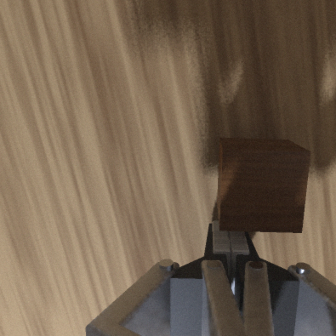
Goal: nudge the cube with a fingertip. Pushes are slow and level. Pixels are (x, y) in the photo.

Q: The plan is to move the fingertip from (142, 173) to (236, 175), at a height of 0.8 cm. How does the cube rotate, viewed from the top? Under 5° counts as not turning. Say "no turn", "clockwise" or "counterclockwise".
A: no turn

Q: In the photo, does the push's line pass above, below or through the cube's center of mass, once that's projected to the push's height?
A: Through it

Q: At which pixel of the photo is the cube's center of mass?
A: (257, 180)

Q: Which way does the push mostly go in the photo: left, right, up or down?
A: right
